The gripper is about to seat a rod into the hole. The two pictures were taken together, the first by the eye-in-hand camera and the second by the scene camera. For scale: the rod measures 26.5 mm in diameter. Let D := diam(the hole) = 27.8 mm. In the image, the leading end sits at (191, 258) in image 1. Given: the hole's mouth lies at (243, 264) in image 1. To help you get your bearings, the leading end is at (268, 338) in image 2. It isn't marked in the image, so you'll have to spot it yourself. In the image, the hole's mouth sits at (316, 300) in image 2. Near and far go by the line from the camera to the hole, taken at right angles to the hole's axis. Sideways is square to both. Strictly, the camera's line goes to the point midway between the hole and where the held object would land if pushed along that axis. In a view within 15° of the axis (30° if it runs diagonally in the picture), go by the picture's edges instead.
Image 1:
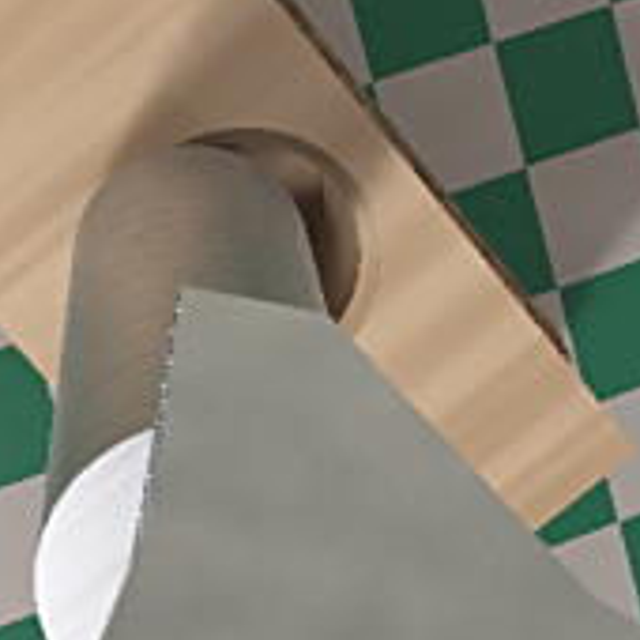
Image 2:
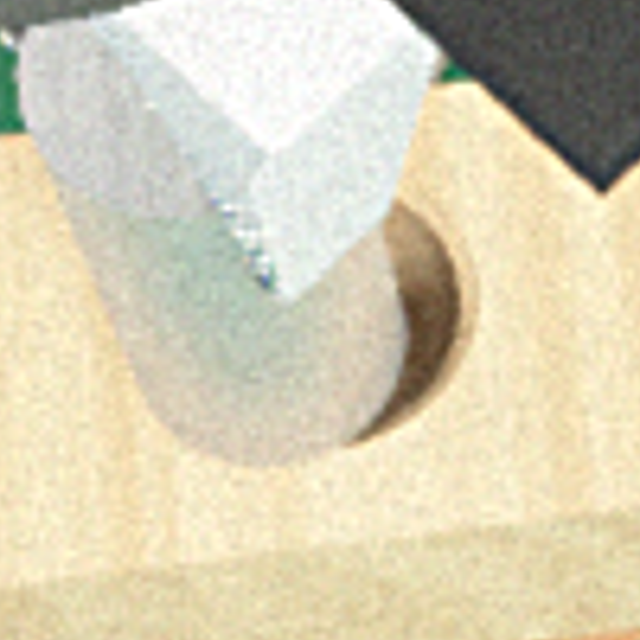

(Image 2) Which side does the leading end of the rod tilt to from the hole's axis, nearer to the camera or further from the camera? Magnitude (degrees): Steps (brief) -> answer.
If it were straight, the rod would be seen about 24° from end-on
It's seen about 19° from end-on
Its rear end leans 24 - 19 = 5° nearer to the camera, so its leading end points further from the camera
Answer: Further, 5 deg
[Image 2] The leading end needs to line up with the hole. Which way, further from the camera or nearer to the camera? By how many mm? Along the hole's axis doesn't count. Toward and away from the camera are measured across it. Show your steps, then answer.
Image 2: leading end at (268, 338), hole at (316, 300)
Image 1: leading end at (191, 258), hole at (243, 264)
Let g be the gap along the axis, d the offset away from image 2's camera, and s the offset to the right in image 2
s ≈ -5.4 mm
In image 2 it looks -2.4 mm out along the axis: 0.41 g + 0.91 d + 0.01 s = -2.4
In image 1 it looks -3.1 mm out along the axis: 0.29 g - 0.39 d + 0.87 s = -3.1
Solving: g = 1.3 mm, d = -3.2 mm
Answer: Further, 3.2 mm
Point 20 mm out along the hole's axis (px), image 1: (267, 316)
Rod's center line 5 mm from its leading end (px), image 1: (192, 273)
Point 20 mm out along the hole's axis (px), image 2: (293, 217)
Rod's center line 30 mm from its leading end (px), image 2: (234, 239)
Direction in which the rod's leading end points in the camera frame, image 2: [-0.09, 0.31, 0.95]
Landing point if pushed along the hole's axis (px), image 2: (269, 343)
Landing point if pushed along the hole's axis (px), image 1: (190, 255)
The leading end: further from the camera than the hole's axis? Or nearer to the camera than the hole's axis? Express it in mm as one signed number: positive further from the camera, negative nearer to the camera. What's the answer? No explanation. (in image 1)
-3.4
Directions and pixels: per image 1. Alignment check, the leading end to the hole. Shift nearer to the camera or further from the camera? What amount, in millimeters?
Further, 3.4 mm
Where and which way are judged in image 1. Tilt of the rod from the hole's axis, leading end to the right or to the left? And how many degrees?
Right, 5 deg
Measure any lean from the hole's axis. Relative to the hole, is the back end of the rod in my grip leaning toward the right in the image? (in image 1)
No
